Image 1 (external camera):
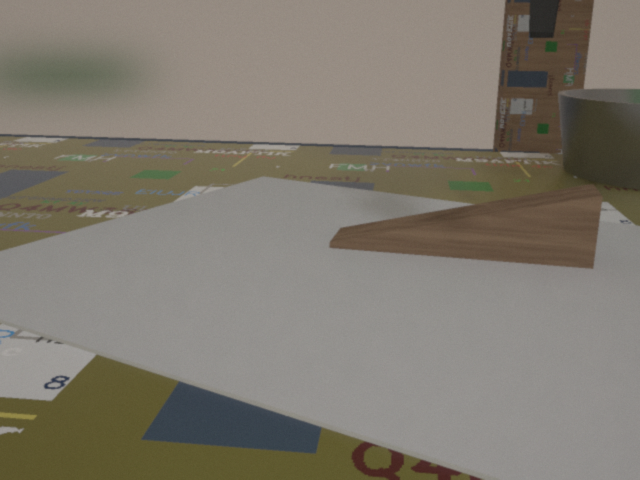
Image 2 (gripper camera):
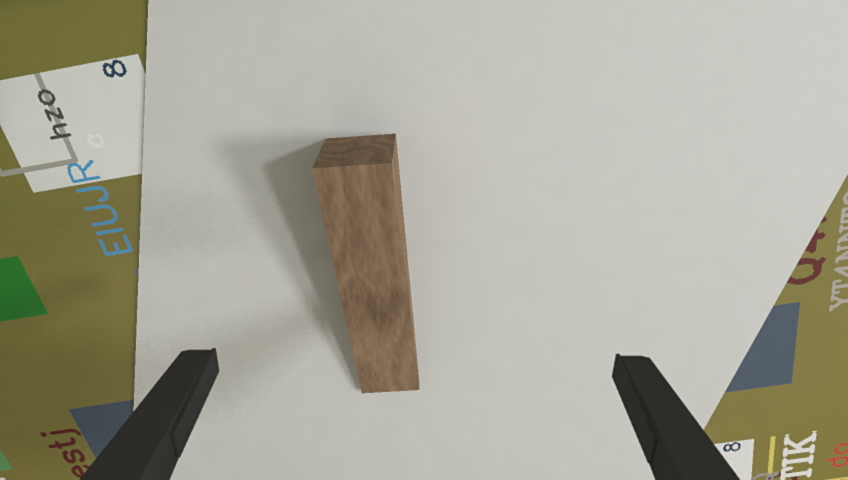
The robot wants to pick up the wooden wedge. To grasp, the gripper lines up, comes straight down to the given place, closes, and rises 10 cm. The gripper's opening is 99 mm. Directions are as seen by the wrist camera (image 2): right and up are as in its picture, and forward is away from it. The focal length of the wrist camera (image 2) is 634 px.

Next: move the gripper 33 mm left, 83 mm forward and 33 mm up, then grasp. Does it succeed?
Yes

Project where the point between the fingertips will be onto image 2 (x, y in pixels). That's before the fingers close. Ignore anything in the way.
[331, 233]

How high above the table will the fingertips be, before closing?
6 mm

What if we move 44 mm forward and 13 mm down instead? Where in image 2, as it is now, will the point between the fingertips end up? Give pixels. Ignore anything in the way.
[417, 375]

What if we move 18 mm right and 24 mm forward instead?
[479, 345]
